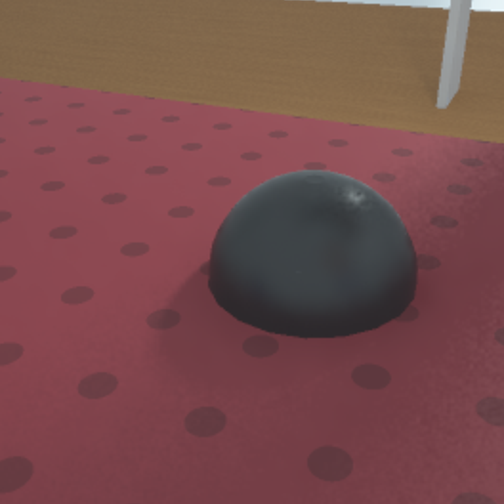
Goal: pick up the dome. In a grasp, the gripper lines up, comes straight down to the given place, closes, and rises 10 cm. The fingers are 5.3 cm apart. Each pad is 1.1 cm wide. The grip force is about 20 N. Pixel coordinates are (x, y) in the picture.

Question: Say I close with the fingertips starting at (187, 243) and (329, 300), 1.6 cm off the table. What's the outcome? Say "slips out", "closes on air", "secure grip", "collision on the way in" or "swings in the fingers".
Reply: slips out
